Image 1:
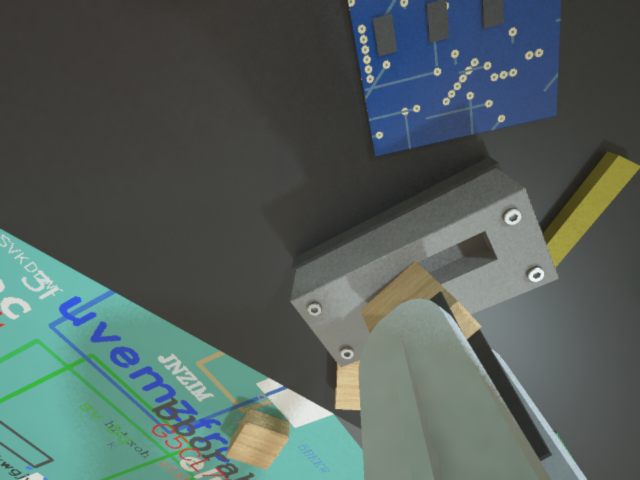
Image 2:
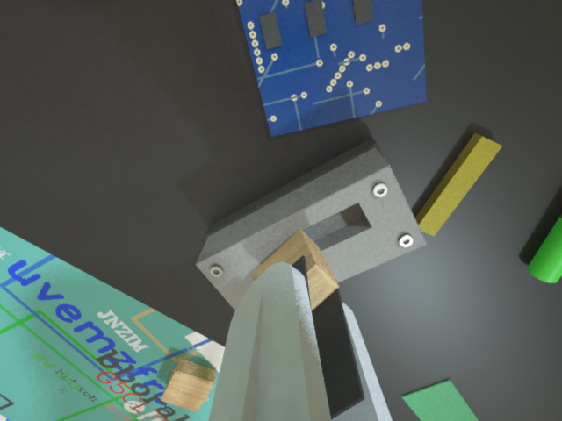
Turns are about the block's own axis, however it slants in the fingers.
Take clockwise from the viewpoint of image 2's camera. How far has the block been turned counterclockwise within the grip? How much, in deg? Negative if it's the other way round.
-6
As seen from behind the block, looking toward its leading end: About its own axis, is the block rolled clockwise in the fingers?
Yes
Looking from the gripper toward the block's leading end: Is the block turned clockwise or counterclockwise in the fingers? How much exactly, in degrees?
6° clockwise
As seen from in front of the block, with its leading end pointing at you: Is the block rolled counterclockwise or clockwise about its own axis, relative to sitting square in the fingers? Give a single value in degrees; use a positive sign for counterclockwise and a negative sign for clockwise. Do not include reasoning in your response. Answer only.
+6
